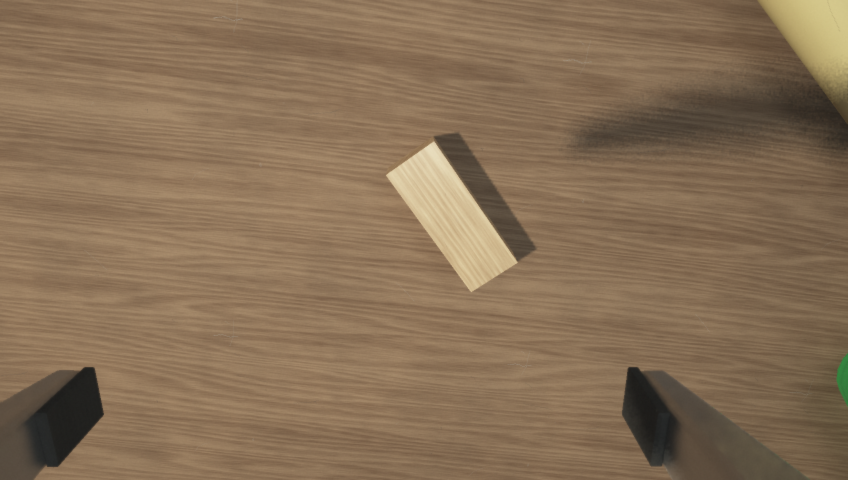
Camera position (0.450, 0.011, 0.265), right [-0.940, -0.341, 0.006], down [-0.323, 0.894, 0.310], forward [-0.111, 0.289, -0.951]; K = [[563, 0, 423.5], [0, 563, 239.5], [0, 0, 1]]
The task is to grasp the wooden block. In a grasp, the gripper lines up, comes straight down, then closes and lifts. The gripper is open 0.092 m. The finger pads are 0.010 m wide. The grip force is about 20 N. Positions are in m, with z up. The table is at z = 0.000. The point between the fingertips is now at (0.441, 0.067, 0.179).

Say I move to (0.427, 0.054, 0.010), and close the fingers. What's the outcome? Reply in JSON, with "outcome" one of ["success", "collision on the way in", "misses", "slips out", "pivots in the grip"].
{"outcome": "success"}

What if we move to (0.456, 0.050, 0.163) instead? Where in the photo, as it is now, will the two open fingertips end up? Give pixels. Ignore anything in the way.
(83, 247) and (565, 248)
